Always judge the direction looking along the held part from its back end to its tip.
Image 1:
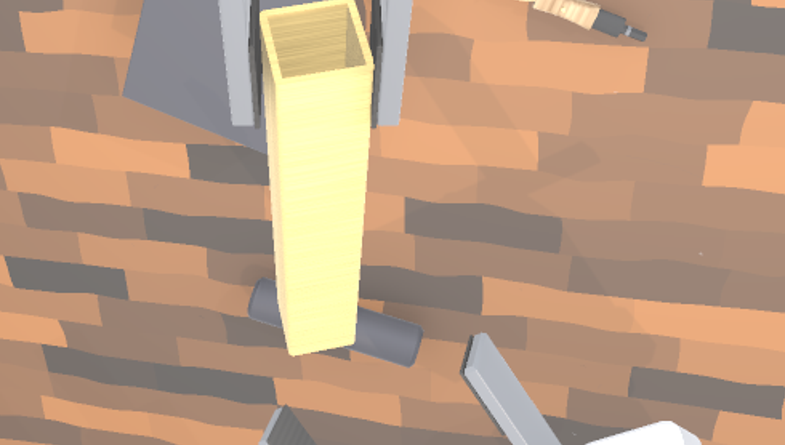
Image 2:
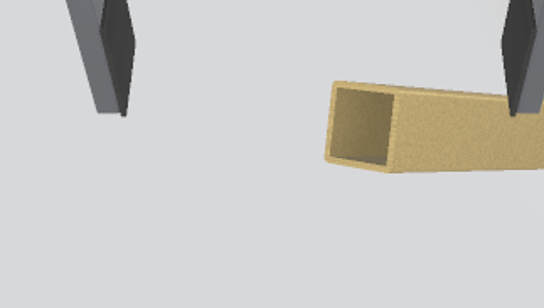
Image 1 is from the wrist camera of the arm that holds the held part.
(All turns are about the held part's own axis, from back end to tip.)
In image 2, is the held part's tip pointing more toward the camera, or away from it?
Toward
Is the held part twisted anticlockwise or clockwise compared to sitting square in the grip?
Anticlockwise
